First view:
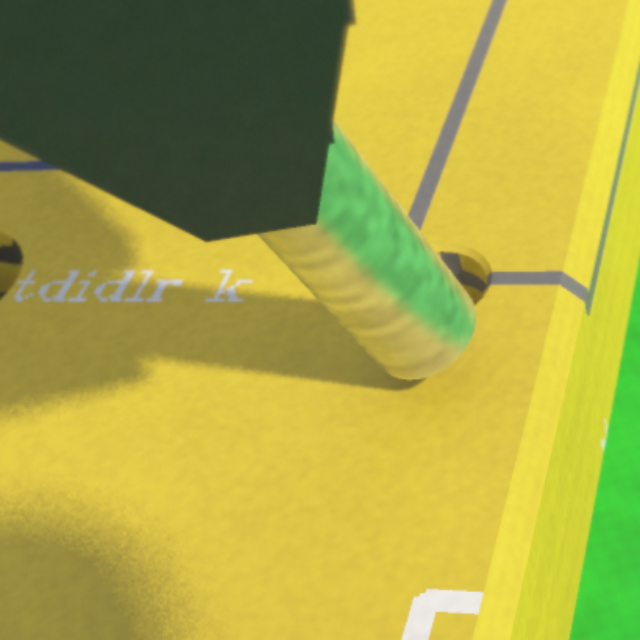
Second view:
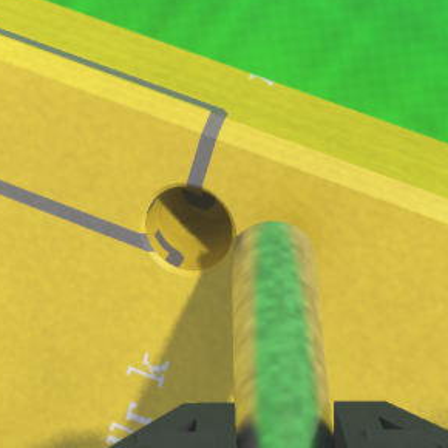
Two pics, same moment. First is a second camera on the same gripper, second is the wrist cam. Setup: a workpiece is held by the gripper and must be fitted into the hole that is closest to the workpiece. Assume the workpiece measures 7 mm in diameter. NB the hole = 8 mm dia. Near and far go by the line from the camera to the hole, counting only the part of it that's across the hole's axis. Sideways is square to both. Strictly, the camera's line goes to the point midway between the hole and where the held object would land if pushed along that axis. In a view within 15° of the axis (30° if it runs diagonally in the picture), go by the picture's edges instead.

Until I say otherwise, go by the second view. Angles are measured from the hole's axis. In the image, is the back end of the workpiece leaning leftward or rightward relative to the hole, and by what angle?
Rightward, 19°
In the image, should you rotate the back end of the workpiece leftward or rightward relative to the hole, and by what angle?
Leftward, 19°
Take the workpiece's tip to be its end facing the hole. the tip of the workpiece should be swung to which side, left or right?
right
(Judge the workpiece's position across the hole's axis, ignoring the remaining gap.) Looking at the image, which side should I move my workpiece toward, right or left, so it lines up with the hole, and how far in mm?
Left, 7.0 mm
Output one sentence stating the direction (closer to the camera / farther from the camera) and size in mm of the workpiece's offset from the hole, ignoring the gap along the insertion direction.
The workpiece is 3.9 mm closer to the camera.
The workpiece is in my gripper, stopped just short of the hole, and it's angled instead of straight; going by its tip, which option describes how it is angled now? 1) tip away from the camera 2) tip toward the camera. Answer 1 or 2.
2
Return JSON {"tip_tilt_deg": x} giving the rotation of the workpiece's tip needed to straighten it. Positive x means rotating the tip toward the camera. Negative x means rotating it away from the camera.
{"tip_tilt_deg": -7}
